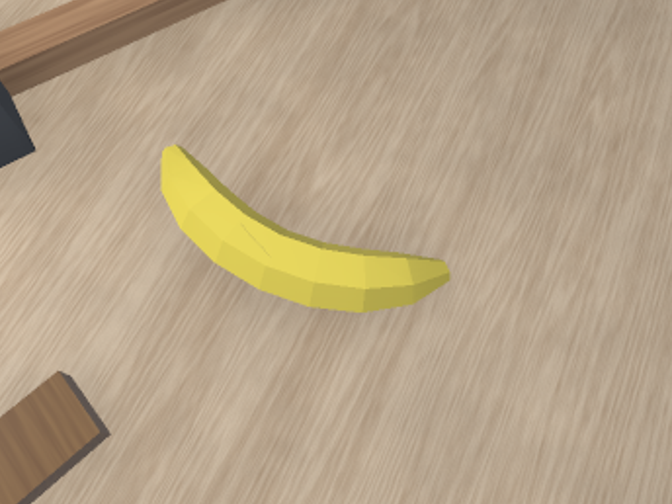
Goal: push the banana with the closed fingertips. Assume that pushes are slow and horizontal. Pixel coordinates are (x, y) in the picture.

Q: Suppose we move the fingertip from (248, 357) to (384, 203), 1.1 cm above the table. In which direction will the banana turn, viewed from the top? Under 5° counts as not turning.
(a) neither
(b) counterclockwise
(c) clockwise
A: b
